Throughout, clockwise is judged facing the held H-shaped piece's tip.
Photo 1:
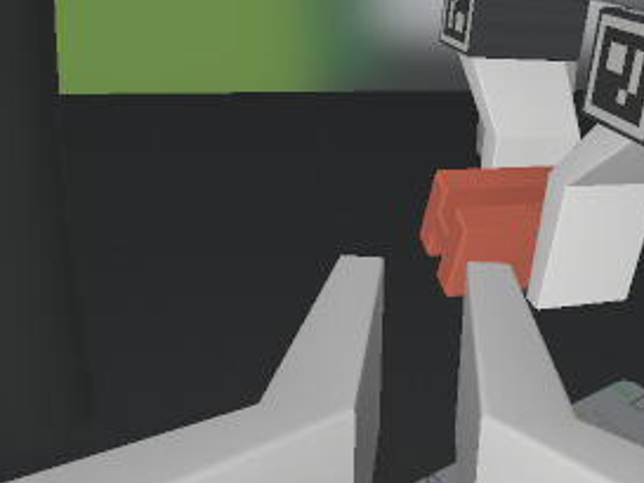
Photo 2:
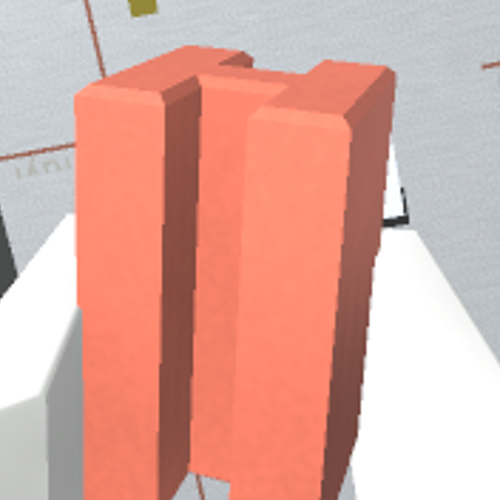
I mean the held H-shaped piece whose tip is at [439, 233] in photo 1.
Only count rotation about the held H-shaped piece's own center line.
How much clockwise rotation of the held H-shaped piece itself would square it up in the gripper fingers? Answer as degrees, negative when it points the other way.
-17
